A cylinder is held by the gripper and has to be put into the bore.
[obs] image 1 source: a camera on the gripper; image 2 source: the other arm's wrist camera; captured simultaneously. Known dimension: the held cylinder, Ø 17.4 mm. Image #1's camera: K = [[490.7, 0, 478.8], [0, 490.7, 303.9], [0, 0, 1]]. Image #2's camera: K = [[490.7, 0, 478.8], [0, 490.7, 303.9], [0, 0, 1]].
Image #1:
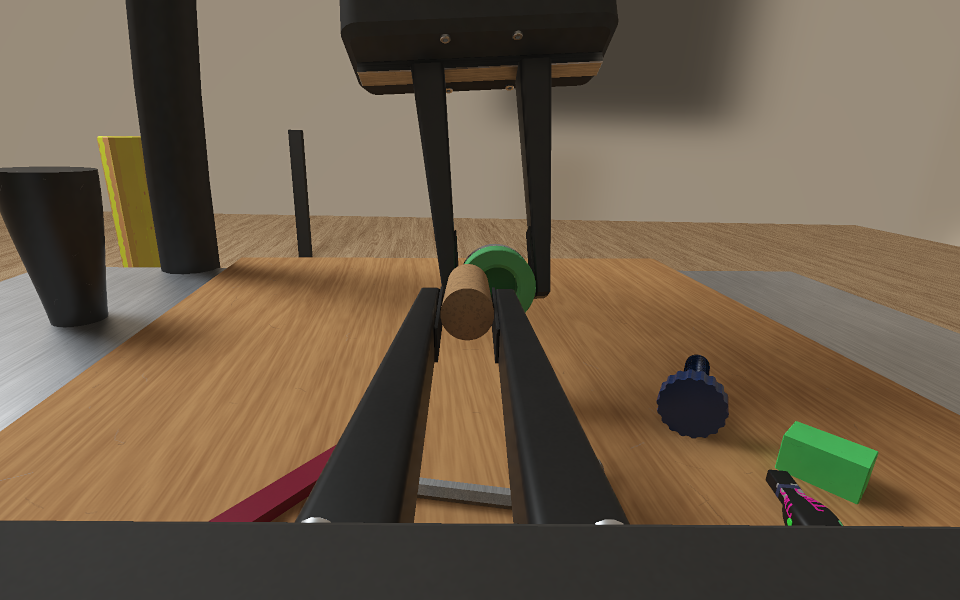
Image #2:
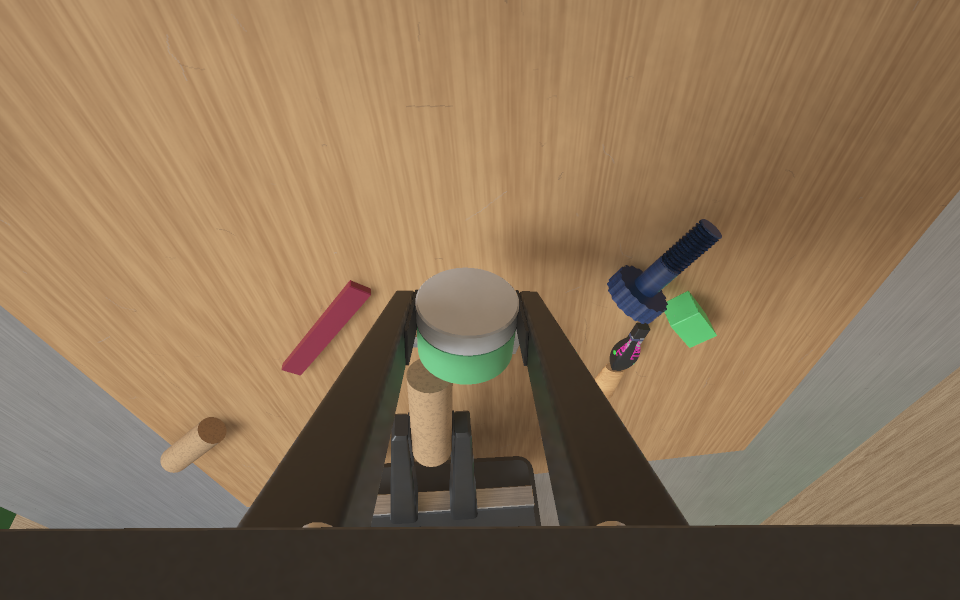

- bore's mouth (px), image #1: (497, 287)
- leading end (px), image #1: (467, 284)
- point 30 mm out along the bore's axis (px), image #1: (501, 302)
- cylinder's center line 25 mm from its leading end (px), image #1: (467, 296)
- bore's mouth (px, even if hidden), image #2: (465, 347)
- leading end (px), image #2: (429, 374)
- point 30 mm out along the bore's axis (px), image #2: (463, 396)
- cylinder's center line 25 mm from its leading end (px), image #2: (431, 413)
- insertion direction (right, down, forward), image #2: [0.05, -0.73, -0.68]
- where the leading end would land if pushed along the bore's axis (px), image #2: (429, 355)
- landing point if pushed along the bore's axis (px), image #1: (467, 279)
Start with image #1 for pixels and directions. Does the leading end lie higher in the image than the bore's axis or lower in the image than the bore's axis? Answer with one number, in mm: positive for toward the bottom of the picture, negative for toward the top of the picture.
-3.8
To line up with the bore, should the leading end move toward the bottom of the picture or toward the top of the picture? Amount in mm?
3.8 mm down
